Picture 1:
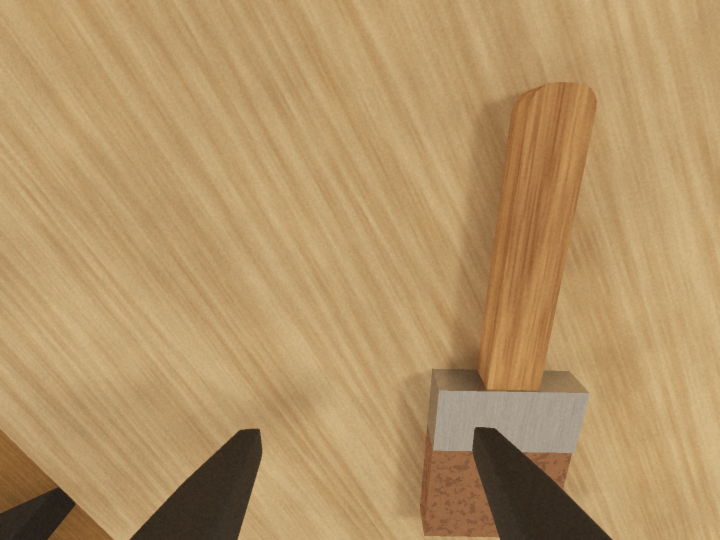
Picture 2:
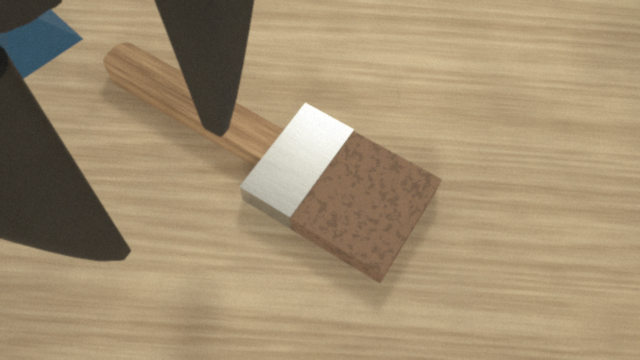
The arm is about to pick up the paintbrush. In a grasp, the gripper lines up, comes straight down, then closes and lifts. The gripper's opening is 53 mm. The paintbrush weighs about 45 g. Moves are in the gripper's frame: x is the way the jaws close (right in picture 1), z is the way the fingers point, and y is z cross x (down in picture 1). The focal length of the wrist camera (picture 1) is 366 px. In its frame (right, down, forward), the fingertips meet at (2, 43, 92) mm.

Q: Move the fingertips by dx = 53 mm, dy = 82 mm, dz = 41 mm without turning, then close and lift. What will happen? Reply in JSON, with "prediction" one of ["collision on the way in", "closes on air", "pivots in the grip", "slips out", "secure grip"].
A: {"prediction": "collision on the way in"}
